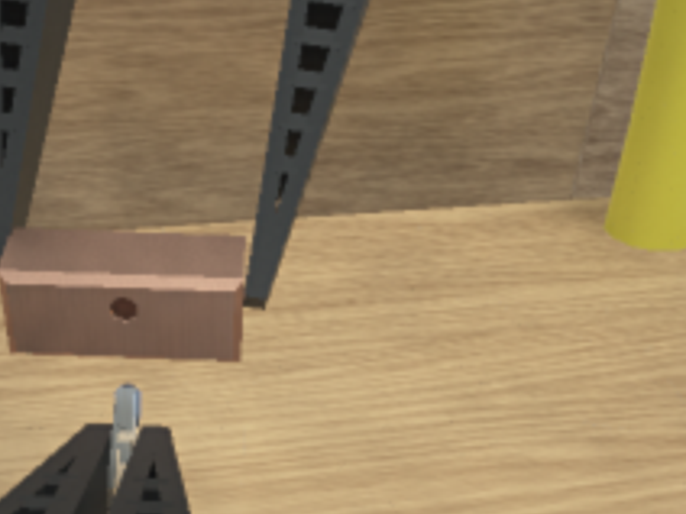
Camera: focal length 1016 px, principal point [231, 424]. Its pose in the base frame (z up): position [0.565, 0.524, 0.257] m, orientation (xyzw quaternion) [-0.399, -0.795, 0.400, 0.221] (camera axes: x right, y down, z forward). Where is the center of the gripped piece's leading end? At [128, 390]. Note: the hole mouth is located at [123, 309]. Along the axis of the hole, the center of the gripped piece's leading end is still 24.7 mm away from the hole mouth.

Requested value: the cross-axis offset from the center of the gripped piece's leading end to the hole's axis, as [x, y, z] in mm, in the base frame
[1.8, -3.0, -1.9]

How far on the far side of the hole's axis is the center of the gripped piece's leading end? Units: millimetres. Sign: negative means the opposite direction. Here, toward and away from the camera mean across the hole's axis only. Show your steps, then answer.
Tip at [128, 390], hole at [123, 309]
Gap along the axis ≈ 24.7 mm
Pushed straight in, it lands at [142, 301]
Its miss has a component of 11.1 px closer to the camera
Scale that way ≈ 4.52 px/mm
Offset = 11.1 / 4.52 = 2.5 mm
Answer: -2.5

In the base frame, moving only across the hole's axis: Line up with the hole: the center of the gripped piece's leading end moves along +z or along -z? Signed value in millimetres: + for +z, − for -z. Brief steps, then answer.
Move right ≈ -3.1 mm, along [-0.57, 0.80, -0.17]
Move farther from the camera ≈ 2.5 mm, along [0.01, -0.20, -0.98]
z: -3.1 × -0.17 + 2.5 × -0.98 = -1.9 mm
Answer: -1.9

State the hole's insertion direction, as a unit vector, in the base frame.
[-0.82, -0.56, 0.11]

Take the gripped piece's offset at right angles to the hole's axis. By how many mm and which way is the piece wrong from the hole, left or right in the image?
3.1 mm right

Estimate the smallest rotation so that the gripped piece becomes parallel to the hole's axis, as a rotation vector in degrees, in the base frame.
[0, 0, -3]

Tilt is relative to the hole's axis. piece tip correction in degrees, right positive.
3
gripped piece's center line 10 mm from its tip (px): [125, 432]
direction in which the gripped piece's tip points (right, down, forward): [-0.03, -0.67, 0.74]
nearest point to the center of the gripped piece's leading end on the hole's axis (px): [107, 398]
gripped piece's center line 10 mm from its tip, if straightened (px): [121, 432]
